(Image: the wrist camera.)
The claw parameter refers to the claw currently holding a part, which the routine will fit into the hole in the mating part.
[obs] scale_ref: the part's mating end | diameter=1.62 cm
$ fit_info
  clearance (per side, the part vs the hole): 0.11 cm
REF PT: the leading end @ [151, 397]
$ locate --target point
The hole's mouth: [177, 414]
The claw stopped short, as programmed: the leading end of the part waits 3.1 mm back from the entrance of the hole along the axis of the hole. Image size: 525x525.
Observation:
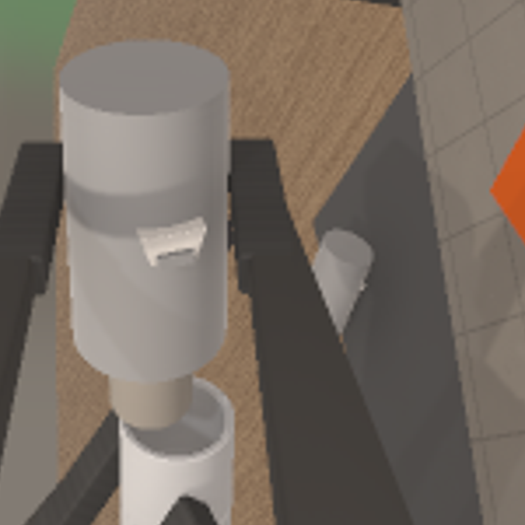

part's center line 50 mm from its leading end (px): [146, 173]
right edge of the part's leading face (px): [191, 396]
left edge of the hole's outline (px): [130, 414]
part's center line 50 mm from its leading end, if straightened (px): [152, 169]
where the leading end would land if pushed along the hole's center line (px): [151, 410]
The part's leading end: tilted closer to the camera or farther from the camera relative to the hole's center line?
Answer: farther
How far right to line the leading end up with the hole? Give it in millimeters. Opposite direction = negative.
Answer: 5.0
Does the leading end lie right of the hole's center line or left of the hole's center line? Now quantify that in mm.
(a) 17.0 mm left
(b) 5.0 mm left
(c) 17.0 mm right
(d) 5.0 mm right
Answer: b
